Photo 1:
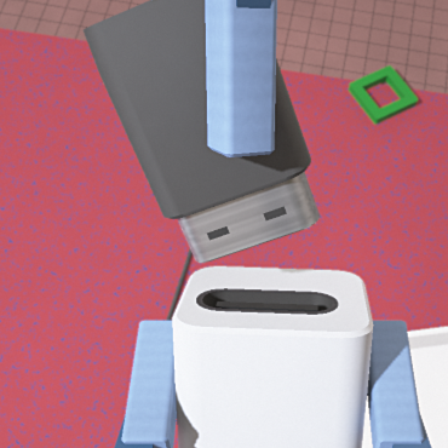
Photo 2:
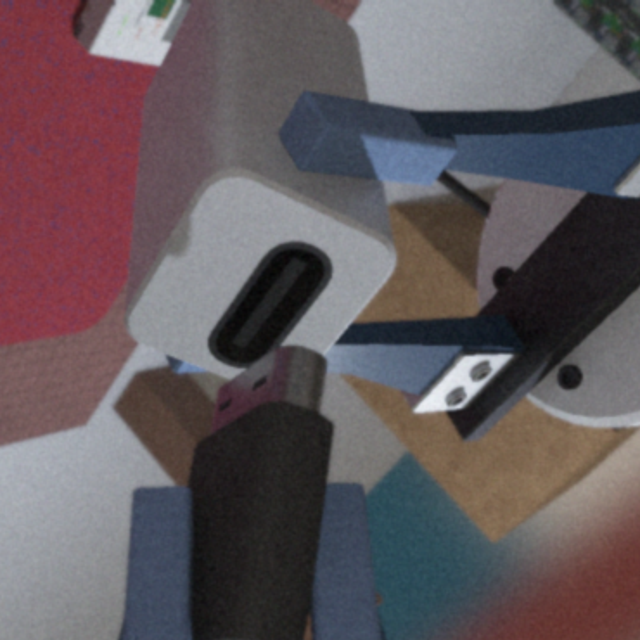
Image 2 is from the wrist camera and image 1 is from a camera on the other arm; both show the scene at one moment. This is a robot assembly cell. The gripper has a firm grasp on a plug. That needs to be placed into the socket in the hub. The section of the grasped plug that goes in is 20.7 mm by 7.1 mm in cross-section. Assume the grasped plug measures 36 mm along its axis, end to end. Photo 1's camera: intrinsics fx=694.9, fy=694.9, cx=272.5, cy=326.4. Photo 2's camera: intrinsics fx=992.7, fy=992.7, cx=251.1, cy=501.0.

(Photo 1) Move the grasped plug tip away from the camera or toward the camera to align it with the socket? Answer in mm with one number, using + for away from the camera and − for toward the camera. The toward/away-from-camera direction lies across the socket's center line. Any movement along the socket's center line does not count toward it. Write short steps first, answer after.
Photo 1: tip at (257, 238), socket at (267, 301)
Photo 2: tip at (270, 376), socket at (268, 308)
Let g be the gap along the axis, d the offset away from photo 1's camera, and s the offset to the right in photo 1
s ≈ -1.7 mm
In photo 1 it looks 9.6 mm out along the axis: 0.92 g + 0.39 d = 9.6
In photo 2 it looks -0.1 mm across the axis (right is positive): -0.87 d + 0.49 s = -0.1
Solving: g = 10.8 mm, d = -0.8 mm
=> +0.8

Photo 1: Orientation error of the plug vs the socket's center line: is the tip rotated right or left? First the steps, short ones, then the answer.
Tip at (257, 238)
30 mm back along its center line: (179, 43)
If it were straight, that would be at (260, 28)
The difference has a component of 80.6 px left
At about 7.29 px/mm, that's 80.6 / 7.29 = 11.1 mm
Its tail end leans asin(11.1 / 30) = 22° that way, so its tip points right
=> Right

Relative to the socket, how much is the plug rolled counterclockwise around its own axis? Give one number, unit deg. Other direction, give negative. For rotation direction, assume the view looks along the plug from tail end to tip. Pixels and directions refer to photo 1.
-1

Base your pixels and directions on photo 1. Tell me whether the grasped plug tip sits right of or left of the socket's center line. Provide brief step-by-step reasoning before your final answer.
Tip at (257, 238), socket at (267, 301)
Gap along the axis ≈ 10.8 mm
Pushed straight in, it lands at (256, 303)
Its miss has a component of 10.5 px left
Scale that way ≈ 6.17 px/mm
Offset = 10.5 / 6.17 = 1.7 mm
=> Left

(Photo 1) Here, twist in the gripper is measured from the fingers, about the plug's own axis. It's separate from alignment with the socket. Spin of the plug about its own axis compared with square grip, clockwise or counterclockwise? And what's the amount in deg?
Clockwise, 29°
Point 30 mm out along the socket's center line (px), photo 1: (270, 109)
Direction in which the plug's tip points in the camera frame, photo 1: [0.35, 0.85, 0.40]
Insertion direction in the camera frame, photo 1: [-0.02, 0.91, 0.42]
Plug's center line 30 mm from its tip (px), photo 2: (234, 604)
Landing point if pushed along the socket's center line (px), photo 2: (268, 319)

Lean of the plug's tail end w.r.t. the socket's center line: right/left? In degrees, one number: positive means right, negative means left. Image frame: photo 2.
-10

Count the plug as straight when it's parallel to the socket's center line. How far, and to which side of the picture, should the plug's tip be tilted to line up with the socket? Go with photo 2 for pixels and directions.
10° to the left
